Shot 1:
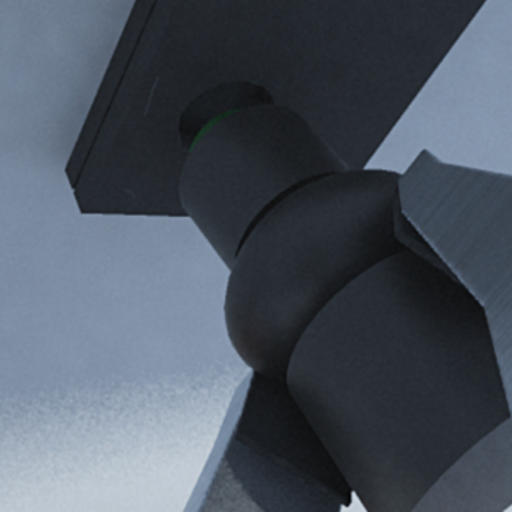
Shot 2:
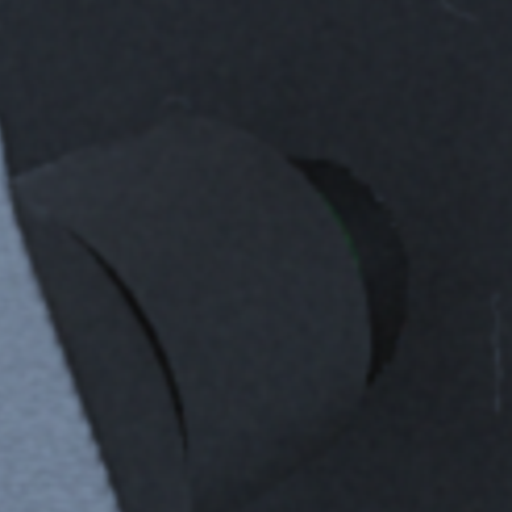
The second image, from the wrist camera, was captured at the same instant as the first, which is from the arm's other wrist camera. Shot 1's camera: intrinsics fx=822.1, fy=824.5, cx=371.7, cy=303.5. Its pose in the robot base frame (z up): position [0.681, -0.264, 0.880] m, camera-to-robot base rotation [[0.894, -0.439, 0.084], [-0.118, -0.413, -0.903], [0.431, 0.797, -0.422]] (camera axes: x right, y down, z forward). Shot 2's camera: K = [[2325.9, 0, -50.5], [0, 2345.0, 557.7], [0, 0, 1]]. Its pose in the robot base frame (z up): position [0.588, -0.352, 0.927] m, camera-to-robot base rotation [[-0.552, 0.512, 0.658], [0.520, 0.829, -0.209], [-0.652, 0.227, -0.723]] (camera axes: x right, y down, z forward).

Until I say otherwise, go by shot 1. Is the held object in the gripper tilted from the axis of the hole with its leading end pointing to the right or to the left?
left
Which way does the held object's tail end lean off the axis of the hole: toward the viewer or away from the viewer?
toward
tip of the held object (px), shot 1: (231, 149)
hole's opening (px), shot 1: (227, 120)
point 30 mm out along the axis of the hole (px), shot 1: (284, 234)
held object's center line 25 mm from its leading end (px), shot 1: (297, 228)
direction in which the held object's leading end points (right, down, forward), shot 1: [-0.57, -0.67, 0.48]
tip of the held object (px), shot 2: (263, 275)
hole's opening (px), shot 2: (297, 282)
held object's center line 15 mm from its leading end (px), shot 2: (141, 339)
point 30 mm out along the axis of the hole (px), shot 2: (68, 342)
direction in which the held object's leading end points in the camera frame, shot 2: [0.69, -0.39, 0.61]
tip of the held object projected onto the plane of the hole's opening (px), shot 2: (308, 263)
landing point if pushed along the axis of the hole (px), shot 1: (219, 126)
